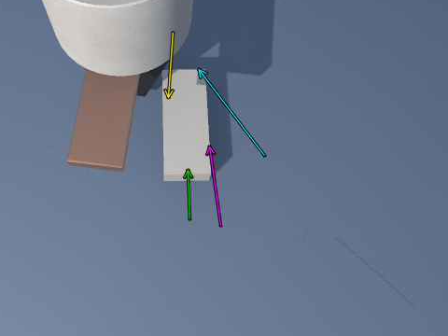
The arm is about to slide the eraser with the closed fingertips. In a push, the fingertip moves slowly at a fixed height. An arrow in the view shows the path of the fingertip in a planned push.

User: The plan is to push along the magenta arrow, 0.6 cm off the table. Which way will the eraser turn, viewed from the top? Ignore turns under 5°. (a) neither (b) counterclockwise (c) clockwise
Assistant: b

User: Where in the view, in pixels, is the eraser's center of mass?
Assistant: [185, 124]

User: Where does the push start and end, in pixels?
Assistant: From [220, 225] to [209, 146]
